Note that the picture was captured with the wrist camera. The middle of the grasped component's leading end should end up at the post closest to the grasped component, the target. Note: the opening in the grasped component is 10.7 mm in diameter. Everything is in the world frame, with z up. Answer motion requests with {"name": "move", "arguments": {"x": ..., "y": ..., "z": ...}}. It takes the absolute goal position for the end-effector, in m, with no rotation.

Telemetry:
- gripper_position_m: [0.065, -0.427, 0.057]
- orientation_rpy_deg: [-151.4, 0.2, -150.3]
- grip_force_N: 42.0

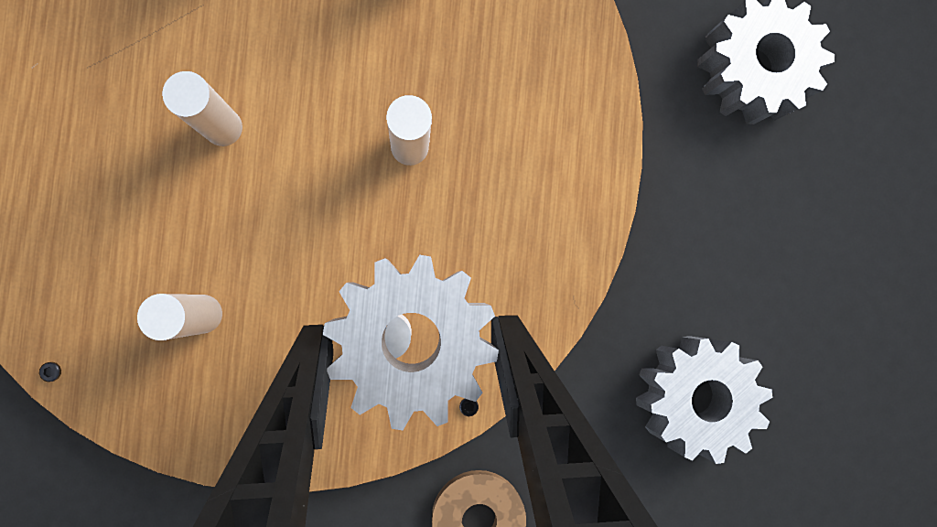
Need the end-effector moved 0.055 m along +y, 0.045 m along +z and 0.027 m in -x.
{"name": "move", "arguments": {"x": 0.038, "y": -0.372, "z": 0.102}}

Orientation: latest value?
[-151.4, 0.2, -150.3]
